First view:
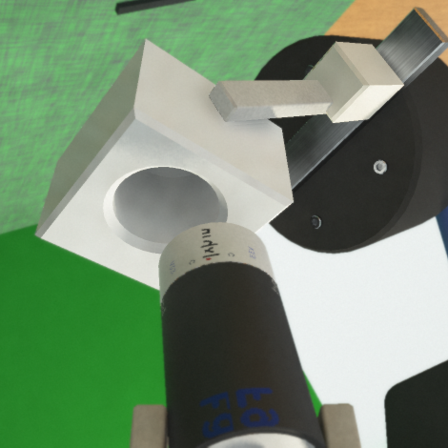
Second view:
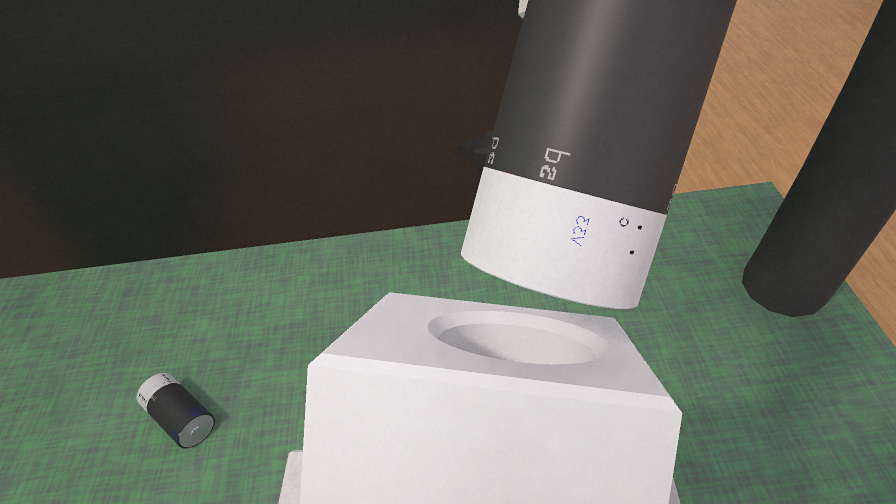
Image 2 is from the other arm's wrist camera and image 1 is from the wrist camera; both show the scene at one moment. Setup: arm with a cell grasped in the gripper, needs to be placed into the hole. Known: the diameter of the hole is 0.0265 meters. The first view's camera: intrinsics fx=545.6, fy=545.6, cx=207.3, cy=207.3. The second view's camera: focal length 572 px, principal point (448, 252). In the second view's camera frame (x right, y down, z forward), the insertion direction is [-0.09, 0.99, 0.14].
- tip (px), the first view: (213, 264)
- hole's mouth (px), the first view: (165, 213)
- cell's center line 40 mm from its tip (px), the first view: (240, 418)
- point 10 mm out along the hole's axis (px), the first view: (163, 244)
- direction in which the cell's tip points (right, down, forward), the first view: [-0.11, -0.60, 0.79]
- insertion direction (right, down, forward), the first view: [0.00, -0.70, 0.72]
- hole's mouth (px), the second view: (517, 333)
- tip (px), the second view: (546, 278)
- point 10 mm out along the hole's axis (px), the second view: (523, 275)
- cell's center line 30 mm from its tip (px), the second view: (608, 69)
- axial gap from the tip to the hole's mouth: 12.0 mm
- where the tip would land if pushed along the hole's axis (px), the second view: (537, 358)
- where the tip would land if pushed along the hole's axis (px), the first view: (213, 227)

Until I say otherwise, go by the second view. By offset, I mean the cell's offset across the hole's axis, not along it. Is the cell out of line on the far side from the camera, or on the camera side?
On the camera side, 12.1 mm.

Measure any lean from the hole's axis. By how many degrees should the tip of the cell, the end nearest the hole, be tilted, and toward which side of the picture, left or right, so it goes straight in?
9.6° to the right

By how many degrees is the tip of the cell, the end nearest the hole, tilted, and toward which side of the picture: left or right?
9.6° to the left

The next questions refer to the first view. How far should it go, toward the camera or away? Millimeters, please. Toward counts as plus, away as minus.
+4.4 mm

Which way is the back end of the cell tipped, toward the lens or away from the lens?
Toward the lens

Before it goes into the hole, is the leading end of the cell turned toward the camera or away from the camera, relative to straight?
away

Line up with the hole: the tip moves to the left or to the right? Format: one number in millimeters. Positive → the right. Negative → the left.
-11.9
